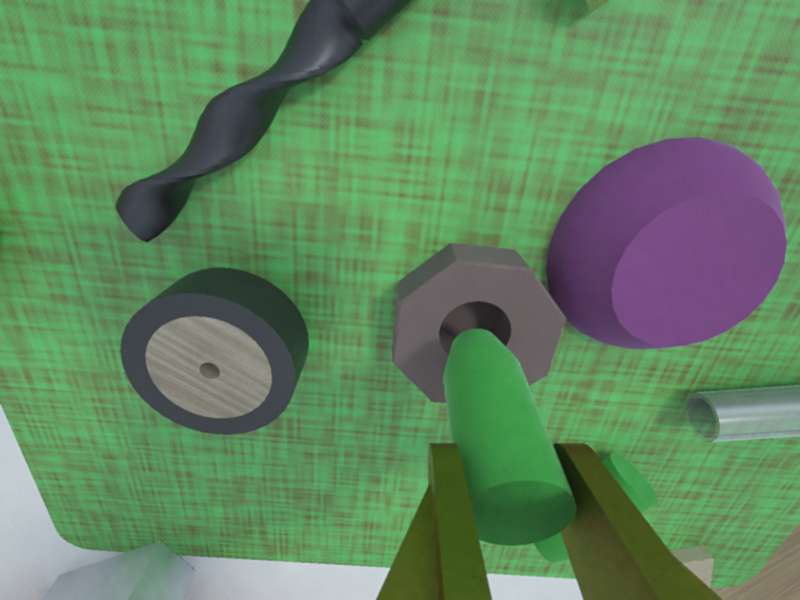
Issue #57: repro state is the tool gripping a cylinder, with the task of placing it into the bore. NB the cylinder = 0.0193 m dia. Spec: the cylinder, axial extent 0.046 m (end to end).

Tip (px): (474, 348)
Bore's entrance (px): (475, 333)
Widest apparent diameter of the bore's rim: 73 px
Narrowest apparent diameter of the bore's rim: 61 px
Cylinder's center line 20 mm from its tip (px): (488, 402)
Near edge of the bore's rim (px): (465, 303)
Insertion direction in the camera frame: [0.00, -0.43, 0.90]
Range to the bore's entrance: 10.9 cm
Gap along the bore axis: 1.9 mm
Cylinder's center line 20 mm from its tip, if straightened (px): (489, 396)
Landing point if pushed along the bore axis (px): (473, 344)

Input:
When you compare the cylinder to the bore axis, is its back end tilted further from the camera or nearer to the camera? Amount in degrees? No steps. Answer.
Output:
5° further

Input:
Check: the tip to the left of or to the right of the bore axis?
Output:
Left

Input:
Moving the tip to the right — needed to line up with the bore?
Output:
Yes

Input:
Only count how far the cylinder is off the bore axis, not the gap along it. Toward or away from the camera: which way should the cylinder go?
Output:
Toward the camera

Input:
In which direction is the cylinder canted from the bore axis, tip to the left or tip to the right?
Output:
Right

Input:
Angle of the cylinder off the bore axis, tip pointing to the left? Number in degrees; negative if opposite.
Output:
-2
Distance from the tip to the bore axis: 3.5 mm
